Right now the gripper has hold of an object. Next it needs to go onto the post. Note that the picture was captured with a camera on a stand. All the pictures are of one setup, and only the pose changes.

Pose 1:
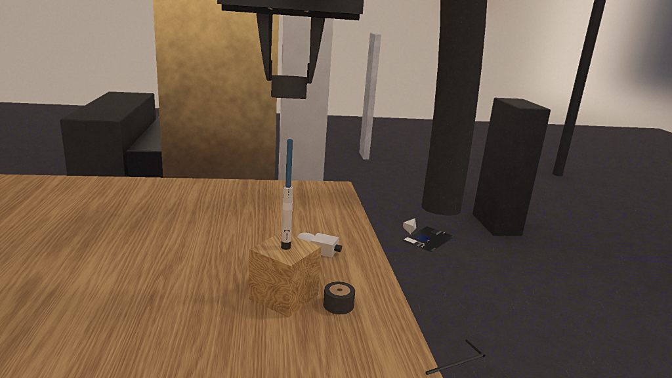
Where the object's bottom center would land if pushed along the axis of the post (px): (287, 140)
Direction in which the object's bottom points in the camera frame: [-0.05, 0.98, 0.20]
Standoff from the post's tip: 0.0446 m

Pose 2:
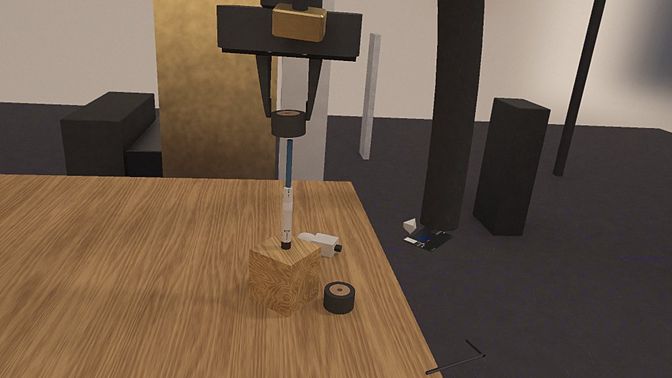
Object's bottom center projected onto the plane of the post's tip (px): (288, 139)
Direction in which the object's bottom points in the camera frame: [-0.02, 0.94, 0.35]
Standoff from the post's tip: 0.0065 m

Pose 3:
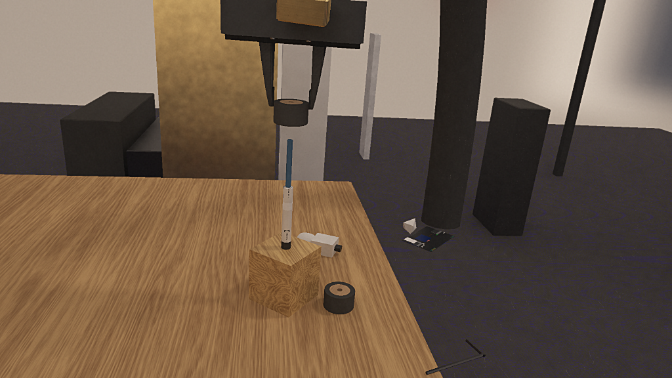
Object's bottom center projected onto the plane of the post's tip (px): (290, 139)
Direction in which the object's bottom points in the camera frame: [-0.07, 0.93, 0.35]
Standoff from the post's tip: 0.0183 m

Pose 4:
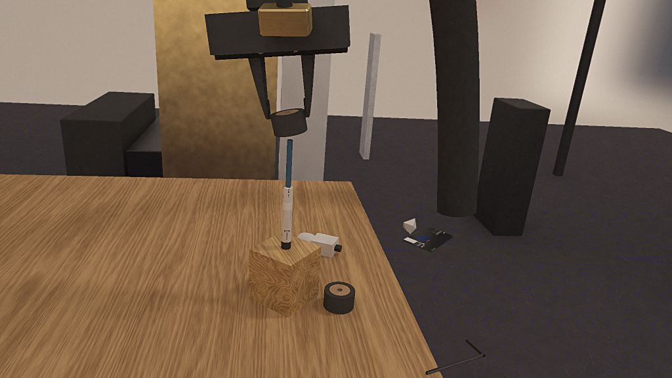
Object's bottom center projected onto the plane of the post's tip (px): (290, 138)
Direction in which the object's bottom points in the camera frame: [0.15, 0.93, 0.34]
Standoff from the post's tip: 0.0068 m

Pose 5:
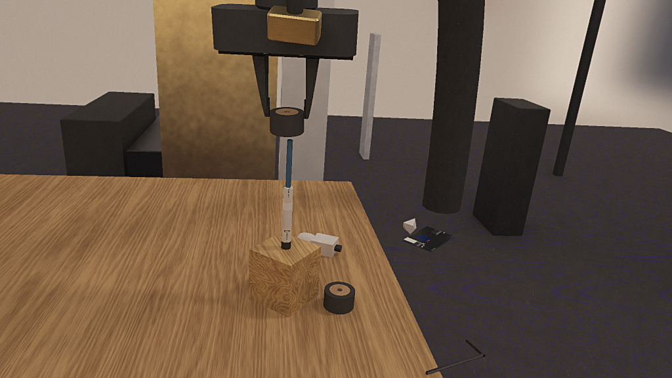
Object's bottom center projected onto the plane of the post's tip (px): (286, 138)
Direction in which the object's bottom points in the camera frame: [-0.04, 0.90, 0.43]
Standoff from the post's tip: 0.0075 m

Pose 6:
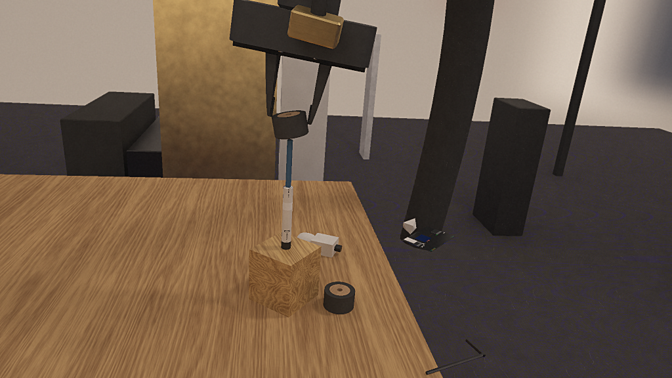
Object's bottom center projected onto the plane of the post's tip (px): (291, 139)
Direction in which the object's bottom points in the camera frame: [0.13, 0.93, 0.35]
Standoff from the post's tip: 0.0056 m

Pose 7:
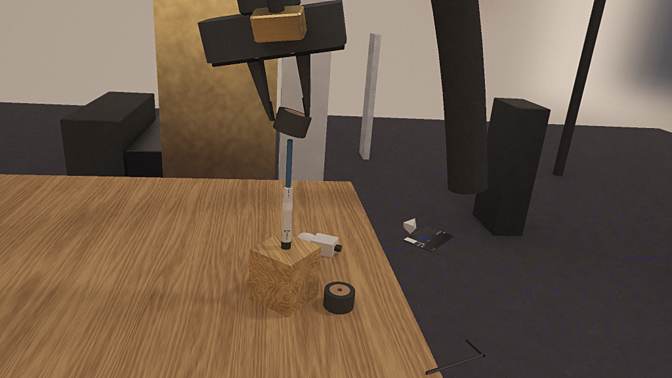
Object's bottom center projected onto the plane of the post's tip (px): (288, 139)
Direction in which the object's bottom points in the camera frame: [-0.33, 0.91, 0.26]
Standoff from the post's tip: 0.0076 m

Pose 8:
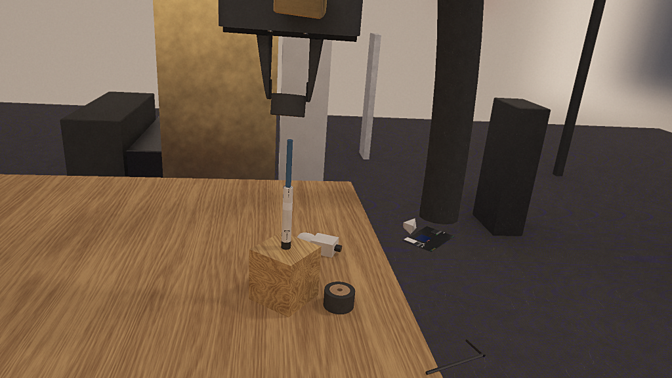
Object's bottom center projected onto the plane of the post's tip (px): (286, 138)
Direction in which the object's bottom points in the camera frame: [-0.08, 0.99, 0.13]
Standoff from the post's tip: 0.0246 m
